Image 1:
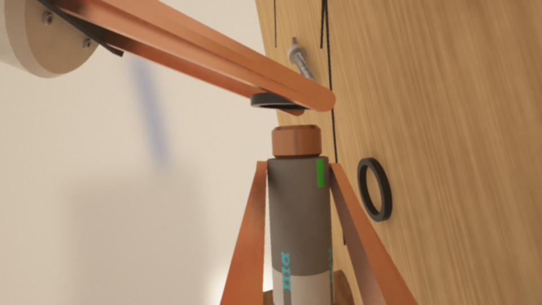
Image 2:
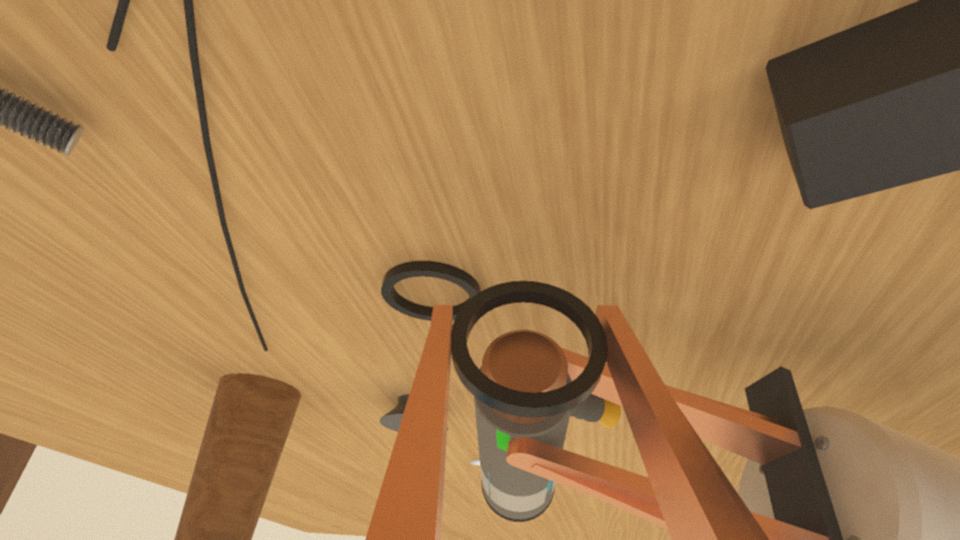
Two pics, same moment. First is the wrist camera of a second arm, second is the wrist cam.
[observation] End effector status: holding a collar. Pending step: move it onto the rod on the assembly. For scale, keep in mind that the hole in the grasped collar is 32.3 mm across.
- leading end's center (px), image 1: (291, 107)
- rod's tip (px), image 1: (295, 126)
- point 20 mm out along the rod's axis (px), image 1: (293, 85)
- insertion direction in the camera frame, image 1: [0.05, 1.00, 0.03]
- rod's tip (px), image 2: (524, 361)
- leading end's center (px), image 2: (527, 348)
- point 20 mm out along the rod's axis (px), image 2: (527, 320)
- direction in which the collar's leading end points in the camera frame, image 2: [-0.02, 0.70, 0.72]
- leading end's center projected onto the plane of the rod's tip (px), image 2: (526, 366)
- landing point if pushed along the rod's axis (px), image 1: (292, 126)
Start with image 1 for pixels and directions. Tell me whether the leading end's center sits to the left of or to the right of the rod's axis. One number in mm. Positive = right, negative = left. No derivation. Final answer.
-1.5
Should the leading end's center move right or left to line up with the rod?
right
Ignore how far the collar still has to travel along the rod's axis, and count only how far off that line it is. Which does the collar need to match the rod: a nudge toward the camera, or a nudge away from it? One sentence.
It needs a nudge away from the camera.
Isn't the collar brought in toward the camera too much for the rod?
Yes
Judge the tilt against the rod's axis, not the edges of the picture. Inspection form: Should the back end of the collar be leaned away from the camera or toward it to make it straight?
The back end should be leaned 2° away from the camera.
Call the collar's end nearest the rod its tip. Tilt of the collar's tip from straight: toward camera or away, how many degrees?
Away, 2°
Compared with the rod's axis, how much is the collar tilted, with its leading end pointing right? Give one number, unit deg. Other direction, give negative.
-4
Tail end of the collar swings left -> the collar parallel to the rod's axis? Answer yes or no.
yes
